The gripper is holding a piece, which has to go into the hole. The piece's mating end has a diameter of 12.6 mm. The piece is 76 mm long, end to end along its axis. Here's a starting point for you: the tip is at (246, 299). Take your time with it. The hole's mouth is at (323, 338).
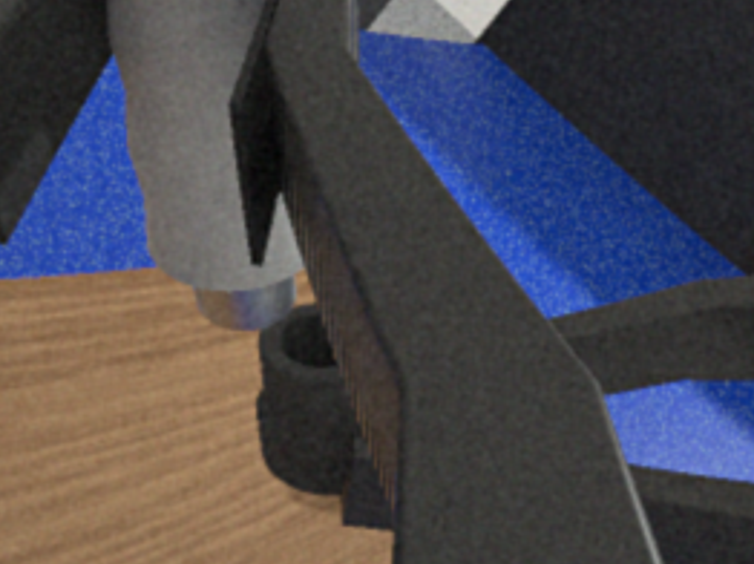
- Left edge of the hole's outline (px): (278, 341)
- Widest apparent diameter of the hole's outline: 89 px
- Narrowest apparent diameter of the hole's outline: 53 px
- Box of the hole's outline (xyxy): [279, 312, 368, 366]
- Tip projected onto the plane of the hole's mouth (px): (259, 406)

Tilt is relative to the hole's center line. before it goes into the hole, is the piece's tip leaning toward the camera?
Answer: no

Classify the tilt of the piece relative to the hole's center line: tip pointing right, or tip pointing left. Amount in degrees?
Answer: Right, 3 degrees

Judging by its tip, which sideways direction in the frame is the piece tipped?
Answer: Right

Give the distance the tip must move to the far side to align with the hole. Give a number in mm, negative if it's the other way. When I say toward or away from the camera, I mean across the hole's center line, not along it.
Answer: 14.3

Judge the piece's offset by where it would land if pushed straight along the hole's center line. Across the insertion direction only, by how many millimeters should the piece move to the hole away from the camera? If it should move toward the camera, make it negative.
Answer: +14.3 mm

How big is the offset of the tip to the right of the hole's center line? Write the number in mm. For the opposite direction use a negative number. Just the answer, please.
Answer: -9.7

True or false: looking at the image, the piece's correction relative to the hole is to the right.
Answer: True
